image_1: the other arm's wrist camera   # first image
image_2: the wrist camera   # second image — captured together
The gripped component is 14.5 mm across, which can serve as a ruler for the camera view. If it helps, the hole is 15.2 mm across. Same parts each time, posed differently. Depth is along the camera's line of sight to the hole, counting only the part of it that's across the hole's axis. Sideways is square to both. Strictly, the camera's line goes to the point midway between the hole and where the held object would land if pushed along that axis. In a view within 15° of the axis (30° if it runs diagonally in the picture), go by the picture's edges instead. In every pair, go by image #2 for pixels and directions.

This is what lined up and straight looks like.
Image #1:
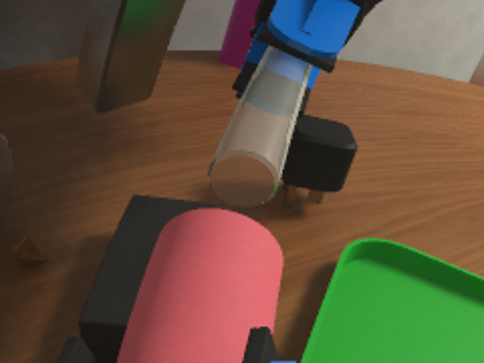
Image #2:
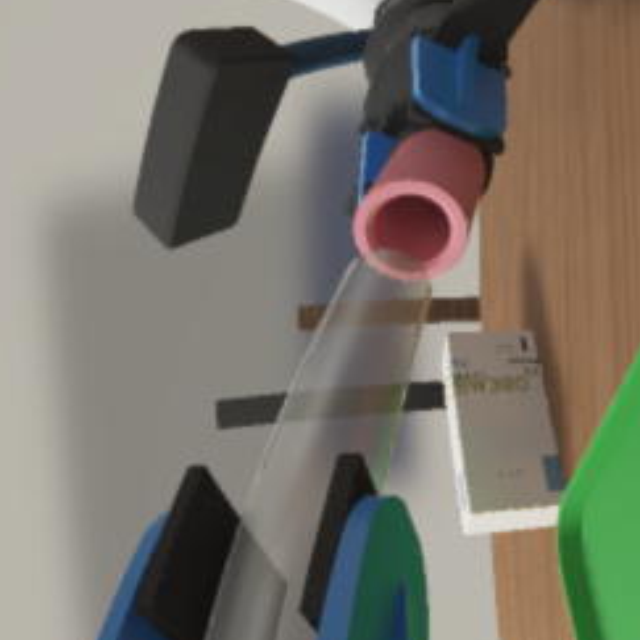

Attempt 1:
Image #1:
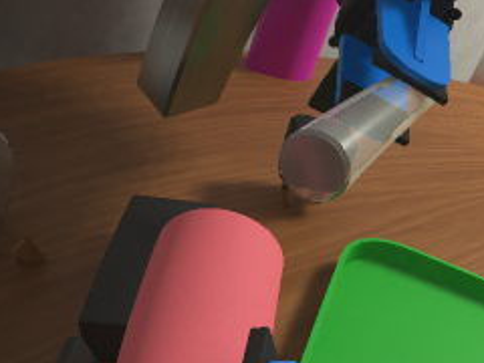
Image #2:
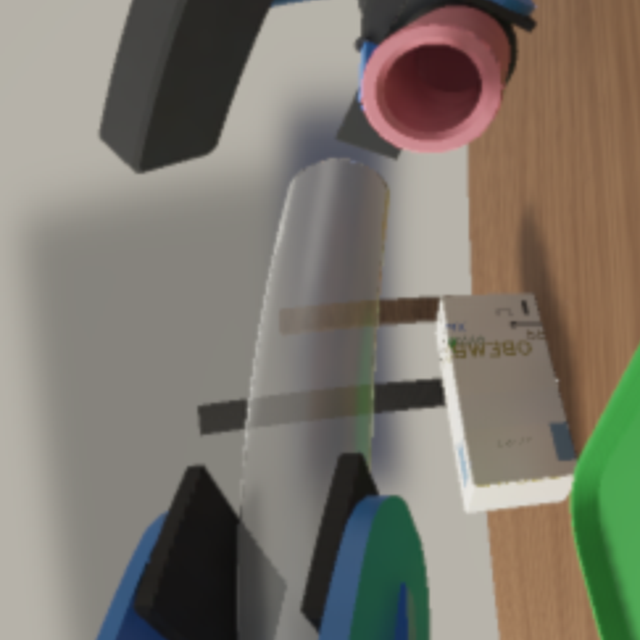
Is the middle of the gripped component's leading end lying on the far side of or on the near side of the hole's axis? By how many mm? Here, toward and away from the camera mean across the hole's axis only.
Far side, 15 mm

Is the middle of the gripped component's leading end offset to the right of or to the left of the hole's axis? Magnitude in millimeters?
Left, 3 mm

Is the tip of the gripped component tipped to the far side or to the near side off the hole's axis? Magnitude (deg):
Near side, 17°

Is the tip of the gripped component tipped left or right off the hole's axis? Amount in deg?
Left, 16°

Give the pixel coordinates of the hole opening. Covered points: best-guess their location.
(431,90)

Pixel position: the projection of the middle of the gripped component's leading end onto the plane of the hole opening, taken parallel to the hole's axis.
(364,156)
